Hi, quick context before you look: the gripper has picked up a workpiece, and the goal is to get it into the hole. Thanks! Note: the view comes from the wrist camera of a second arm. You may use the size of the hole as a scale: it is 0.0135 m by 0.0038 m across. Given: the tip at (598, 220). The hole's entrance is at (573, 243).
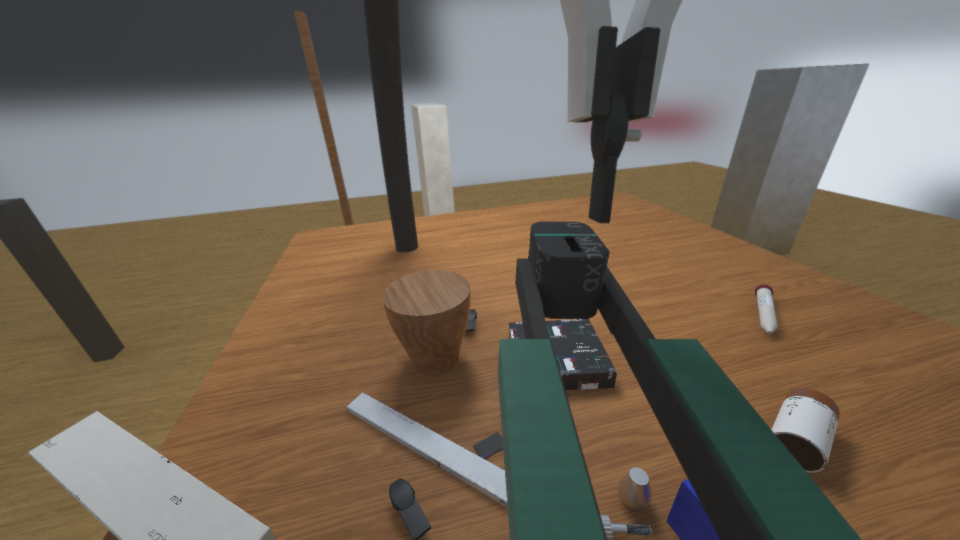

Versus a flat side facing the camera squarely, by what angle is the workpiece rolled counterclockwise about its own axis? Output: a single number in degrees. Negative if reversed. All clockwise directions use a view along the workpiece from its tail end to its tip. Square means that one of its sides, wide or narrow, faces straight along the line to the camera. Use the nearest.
20
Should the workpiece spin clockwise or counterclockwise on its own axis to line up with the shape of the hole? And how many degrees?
0°
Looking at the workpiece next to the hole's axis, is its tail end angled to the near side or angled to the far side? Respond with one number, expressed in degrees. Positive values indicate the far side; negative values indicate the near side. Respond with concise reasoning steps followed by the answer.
If it were straight, the workpiece would be seen about 71° from end-on
It's seen about 81° from end-on
Its tail end leans 81 - 71 = 10° to the far side, so its tip points to the near side
So: 10
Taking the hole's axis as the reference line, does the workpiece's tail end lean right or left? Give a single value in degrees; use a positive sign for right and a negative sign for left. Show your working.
Tip at (598, 220)
30 mm back along its center line: (608, 131)
If it were straight, that would be at (614, 132)
The difference has a component of 6.5 px left
At about 3.22 px/mm, that's 6.5 / 3.22 = 2.0 mm
Its tail end leans asin(2.0 / 30) = 4° that way, so its tip points right
So: -4
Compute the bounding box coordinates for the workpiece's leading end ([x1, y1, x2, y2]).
[588, 218, 609, 223]
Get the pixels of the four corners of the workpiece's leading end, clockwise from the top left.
(588, 218), (596, 218), (609, 223), (600, 223)
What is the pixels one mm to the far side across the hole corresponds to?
1.1
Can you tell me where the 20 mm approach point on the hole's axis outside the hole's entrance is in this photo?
(581, 192)
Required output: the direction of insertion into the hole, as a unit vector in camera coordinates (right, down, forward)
[0.00, 0.87, 0.48]
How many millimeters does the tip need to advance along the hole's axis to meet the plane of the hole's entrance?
10.1 mm
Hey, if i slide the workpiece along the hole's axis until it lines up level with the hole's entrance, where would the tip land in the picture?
(593, 245)
